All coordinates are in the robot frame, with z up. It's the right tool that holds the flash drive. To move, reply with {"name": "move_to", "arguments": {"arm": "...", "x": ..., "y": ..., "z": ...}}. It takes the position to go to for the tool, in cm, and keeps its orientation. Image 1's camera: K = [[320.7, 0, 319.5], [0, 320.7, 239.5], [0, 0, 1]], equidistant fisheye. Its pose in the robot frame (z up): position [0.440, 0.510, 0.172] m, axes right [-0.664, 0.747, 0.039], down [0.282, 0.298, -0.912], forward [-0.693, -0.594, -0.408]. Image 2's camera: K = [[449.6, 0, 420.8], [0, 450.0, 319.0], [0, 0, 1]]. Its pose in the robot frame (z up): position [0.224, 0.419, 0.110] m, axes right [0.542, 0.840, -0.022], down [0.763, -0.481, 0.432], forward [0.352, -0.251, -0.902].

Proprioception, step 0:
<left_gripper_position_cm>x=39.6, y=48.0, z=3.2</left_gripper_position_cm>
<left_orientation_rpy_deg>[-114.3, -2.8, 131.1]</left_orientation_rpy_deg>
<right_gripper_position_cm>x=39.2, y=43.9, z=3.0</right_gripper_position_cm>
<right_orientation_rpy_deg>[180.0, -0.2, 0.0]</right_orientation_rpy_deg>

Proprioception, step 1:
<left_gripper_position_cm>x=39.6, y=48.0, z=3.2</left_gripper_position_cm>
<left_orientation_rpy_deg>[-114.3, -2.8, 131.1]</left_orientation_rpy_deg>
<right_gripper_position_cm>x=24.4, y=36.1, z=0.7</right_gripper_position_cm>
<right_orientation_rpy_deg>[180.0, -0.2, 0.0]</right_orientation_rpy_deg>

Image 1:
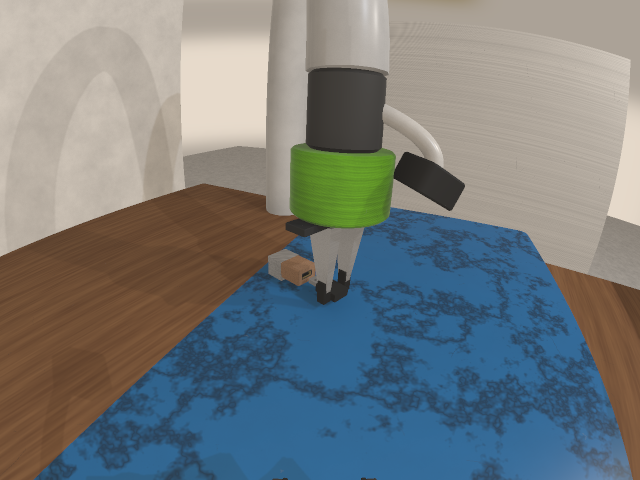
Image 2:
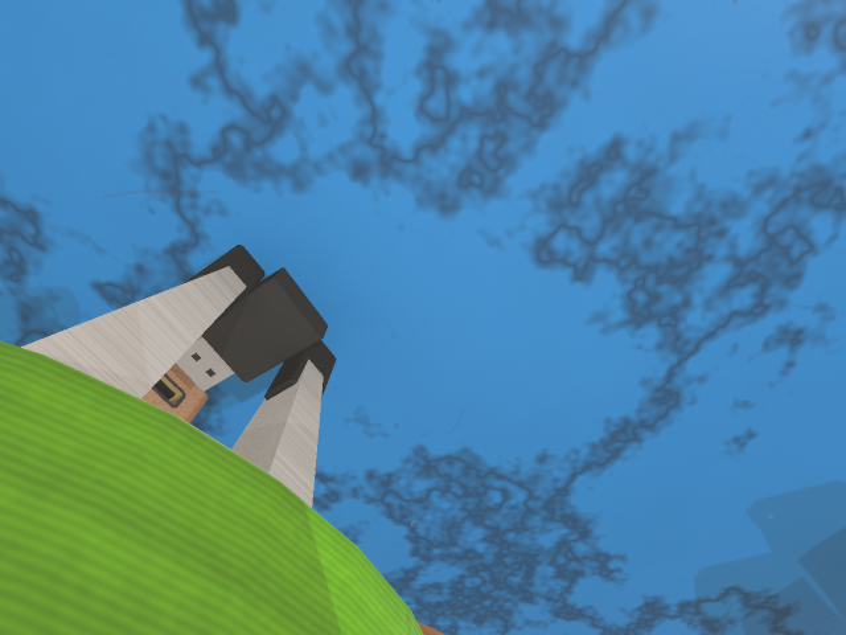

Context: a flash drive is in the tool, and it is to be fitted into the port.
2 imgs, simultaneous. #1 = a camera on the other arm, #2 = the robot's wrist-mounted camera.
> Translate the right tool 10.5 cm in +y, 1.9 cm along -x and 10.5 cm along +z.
{"name": "move_to", "arguments": {"arm": "right", "x": 22.5, "y": 46.6, "z": 11.2}}

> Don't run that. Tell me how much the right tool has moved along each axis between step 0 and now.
x=-14.8, y=-7.8, z=-2.3

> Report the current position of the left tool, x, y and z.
x=39.6, y=48.0, z=3.2

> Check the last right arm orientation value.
[180.0, -0.2, 0.0]
